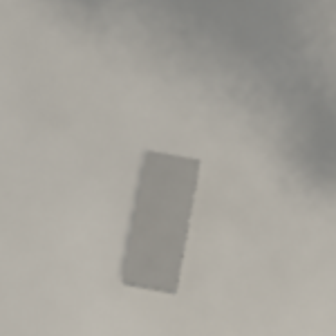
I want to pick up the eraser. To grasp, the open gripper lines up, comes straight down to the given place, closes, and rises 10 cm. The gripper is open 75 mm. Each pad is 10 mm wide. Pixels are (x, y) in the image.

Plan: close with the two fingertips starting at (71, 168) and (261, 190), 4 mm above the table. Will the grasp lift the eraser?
Yes
